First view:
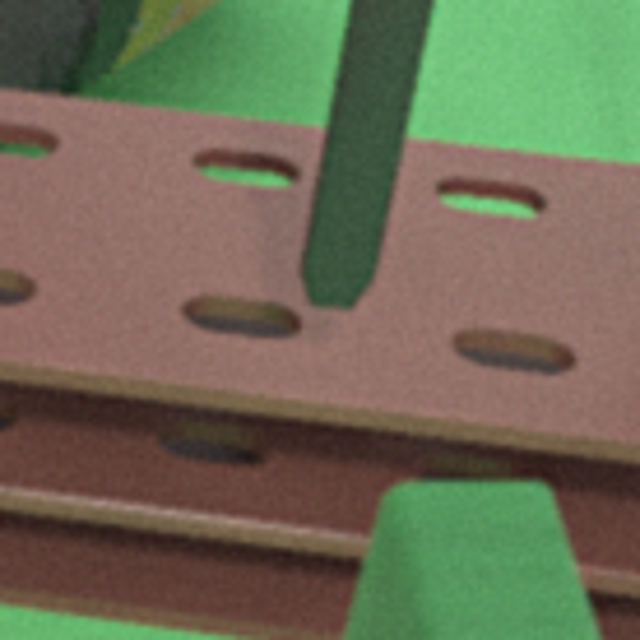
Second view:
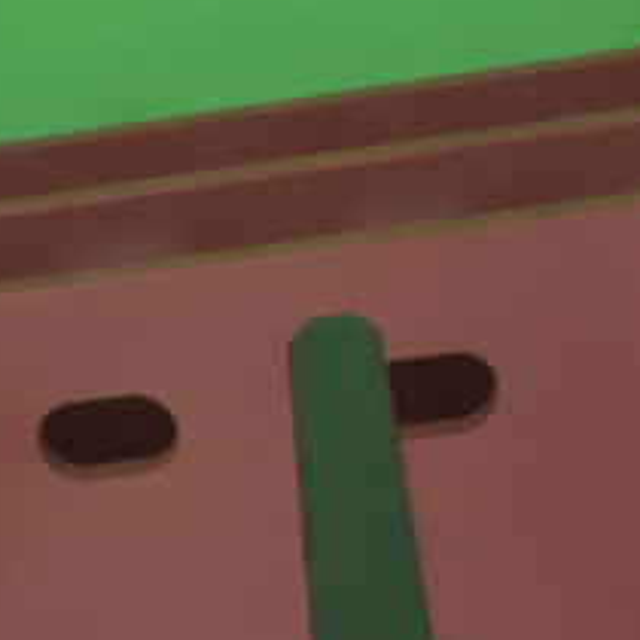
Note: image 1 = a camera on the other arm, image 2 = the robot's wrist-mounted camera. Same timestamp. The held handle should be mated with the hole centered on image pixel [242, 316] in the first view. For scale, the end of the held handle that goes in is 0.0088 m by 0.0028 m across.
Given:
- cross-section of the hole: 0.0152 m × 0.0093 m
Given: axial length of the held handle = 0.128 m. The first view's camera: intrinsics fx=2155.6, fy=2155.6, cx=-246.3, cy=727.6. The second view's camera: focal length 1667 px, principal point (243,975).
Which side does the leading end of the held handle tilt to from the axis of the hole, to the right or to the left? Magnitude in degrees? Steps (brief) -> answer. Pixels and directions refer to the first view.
Leading end at (331,304)
30 mm back along its center line: (380,61)
If it were straight, that would be at (391,61)
The difference has a component of 11.1 px to the left
At about 9.57 px/mm, that's 11.1 / 9.57 = 1.2 mm
Its back end leans asin(1.2 / 30) = 2° that way, so its leading end points to the right
Answer: 2° right

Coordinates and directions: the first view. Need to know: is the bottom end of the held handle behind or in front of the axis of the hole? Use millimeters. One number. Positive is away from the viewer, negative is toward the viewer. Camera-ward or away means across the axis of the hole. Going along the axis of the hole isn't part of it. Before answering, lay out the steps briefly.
The first view: leading end at (331,304), hole at (242,316)
The second view: leading end at (331,323), hole at (425,398)
Let g be the gap along the axis, d the offset away from the first view's camera, and s the offset to the right in the first view
s ≈ 10.0 mm
In the first view it looks 3.1 mm out along the axis: 0.86 g + 0.5 d - 0.01 s = 3.1
In the second view it looks -7.7 mm out along the axis: 0.49 g + 0.86 d - 0.13 s = -7.7
Solving: g = 12.0 mm, d = -14.3 mm
Answer: -14.3

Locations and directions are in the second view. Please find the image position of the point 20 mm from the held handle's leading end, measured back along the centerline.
(345,435)

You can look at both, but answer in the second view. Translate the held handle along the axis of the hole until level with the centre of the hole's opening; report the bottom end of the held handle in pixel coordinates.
(329,263)

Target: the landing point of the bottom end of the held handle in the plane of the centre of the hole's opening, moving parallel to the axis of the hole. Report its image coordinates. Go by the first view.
(309,392)

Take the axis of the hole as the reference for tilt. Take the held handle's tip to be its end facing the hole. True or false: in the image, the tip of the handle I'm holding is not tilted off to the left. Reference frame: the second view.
False

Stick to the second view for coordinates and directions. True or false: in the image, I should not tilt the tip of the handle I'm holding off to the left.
True

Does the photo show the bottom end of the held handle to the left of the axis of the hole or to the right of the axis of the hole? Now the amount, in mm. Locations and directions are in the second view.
8.5 mm left

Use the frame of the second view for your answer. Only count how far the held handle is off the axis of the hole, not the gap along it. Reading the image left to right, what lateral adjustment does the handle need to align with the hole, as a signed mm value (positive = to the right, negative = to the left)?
+8.5 mm
